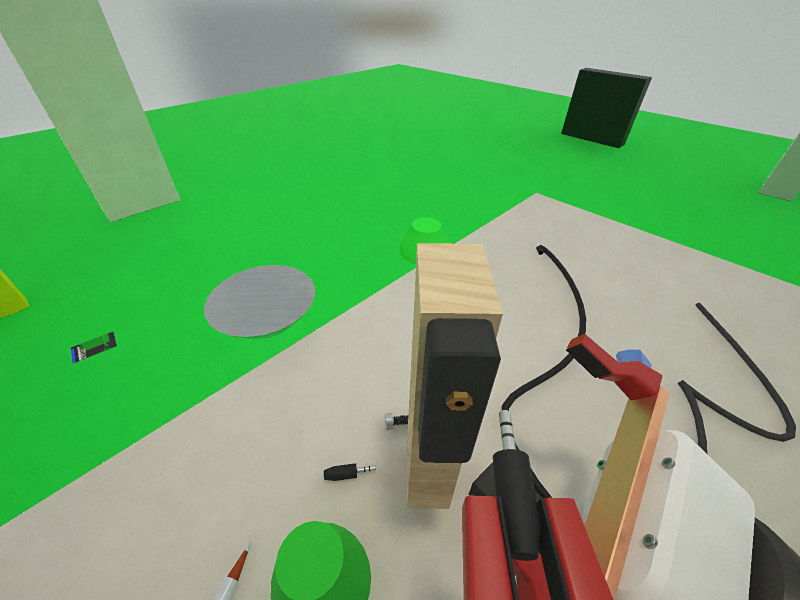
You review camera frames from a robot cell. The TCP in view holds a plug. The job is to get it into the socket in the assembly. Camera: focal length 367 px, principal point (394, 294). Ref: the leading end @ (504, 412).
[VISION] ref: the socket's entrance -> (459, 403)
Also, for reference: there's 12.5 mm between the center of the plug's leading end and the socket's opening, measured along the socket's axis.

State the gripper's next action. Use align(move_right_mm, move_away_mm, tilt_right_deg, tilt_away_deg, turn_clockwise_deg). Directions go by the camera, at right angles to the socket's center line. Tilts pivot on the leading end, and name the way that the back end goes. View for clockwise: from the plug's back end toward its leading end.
align(-13.9, 12.6, 5, 1, 0)

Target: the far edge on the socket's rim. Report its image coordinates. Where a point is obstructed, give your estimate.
(460, 406)

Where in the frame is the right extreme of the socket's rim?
(464, 403)

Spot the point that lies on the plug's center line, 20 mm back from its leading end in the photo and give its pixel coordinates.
(513, 479)

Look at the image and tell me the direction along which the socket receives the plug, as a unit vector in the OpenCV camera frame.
[0.02, -0.66, 0.75]

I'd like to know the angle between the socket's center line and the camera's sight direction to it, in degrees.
58

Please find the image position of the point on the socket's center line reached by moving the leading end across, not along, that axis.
(463, 436)

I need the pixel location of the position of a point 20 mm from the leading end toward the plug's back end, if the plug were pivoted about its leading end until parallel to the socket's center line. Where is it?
(520, 480)

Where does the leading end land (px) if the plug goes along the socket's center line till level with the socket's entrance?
(496, 378)
